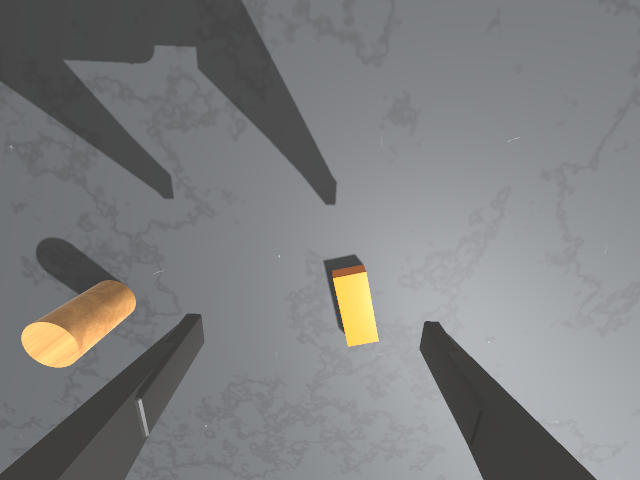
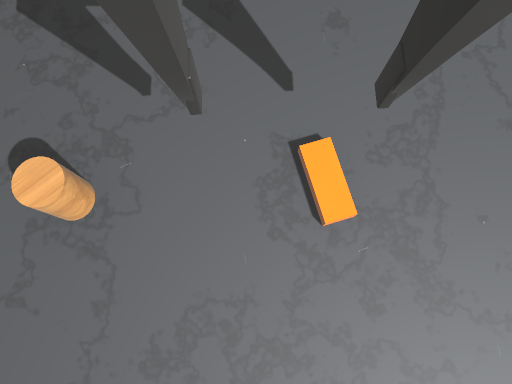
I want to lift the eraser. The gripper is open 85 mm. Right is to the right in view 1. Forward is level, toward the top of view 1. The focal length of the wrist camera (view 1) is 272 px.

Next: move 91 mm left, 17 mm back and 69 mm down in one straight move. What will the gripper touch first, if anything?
The cylinder

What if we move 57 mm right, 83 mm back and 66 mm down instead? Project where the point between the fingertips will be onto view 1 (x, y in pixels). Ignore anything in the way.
(396, 371)

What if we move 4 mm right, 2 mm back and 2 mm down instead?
(323, 332)

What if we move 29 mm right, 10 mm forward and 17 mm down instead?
(380, 287)

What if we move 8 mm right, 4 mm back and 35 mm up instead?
(340, 425)
